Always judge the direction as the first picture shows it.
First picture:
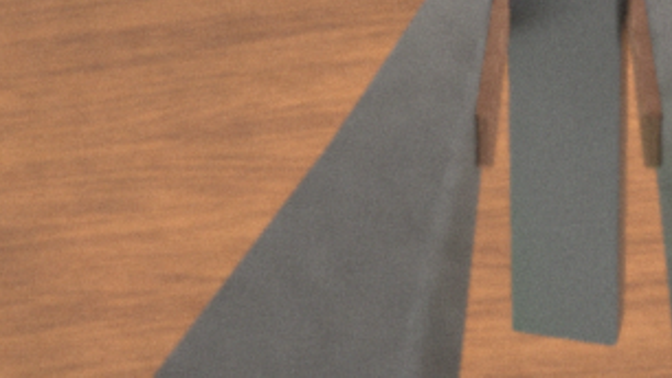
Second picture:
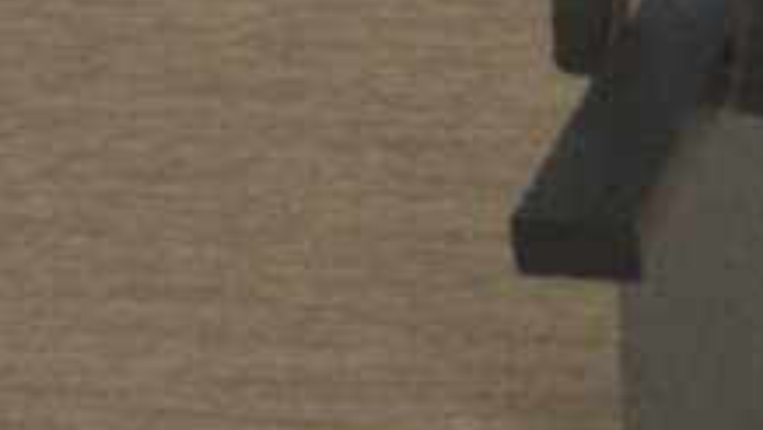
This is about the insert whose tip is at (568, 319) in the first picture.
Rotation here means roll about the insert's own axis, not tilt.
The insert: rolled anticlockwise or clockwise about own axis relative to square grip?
clockwise

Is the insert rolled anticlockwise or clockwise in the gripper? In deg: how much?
12 degrees clockwise

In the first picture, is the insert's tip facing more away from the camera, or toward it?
away
